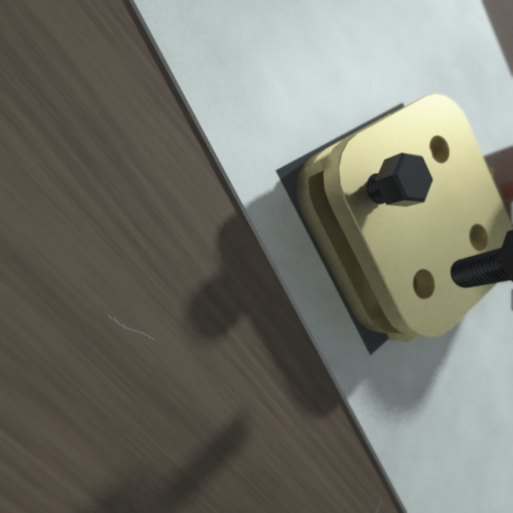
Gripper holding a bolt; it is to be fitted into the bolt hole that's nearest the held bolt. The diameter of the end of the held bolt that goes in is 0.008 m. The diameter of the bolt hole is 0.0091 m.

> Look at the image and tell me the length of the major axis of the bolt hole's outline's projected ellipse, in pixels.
30
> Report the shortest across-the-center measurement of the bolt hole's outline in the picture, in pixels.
22
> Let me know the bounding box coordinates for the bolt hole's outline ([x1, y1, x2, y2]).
[412, 269, 434, 299]
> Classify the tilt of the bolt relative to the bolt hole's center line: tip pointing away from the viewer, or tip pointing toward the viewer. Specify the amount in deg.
16° away
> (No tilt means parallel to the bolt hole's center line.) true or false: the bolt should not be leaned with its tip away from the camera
true
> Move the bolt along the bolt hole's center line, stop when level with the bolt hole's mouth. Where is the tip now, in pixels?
(417, 276)
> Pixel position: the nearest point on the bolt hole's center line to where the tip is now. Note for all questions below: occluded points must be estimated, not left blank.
(470, 282)
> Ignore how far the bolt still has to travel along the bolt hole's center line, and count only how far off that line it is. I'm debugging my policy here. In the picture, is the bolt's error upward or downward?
Upward
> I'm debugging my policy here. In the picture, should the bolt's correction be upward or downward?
Downward
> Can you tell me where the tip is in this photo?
(462, 273)
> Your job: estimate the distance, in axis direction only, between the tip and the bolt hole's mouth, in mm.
15.4
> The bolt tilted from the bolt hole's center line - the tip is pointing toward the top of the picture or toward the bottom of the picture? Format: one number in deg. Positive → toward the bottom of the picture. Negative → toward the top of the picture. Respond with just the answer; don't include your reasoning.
+6
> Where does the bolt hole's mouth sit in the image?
(424, 284)
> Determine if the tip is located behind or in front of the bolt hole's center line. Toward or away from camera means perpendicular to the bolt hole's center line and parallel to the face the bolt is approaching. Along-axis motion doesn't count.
in front
